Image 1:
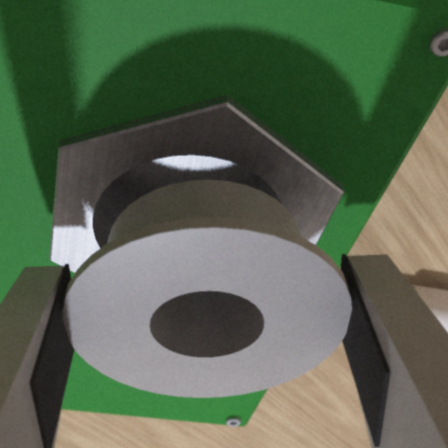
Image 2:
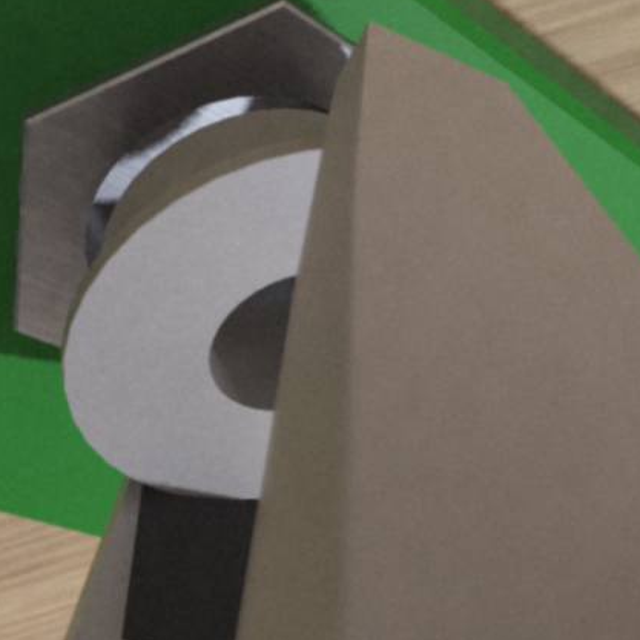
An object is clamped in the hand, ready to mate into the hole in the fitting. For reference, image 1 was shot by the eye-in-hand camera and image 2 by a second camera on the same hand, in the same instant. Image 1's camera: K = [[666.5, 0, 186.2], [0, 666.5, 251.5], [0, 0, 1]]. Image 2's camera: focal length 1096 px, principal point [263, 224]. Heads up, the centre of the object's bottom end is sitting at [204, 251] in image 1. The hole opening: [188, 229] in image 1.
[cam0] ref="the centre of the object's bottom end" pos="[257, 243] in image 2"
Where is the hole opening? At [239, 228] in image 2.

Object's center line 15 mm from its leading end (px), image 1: [206, 320]
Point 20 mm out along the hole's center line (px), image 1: [189, 318]
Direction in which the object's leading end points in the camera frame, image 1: [-0.01, -0.75, 0.66]
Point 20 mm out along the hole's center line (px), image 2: [288, 350]
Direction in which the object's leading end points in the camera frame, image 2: [-0.27, -0.60, 0.75]
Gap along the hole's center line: 0.62 cm
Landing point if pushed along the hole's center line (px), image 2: [243, 209]
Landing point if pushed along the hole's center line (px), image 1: [203, 226]
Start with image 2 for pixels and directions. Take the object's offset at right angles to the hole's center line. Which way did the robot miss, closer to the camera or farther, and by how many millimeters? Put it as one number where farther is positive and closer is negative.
-2.5 mm
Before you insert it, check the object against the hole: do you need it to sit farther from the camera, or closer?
Farther
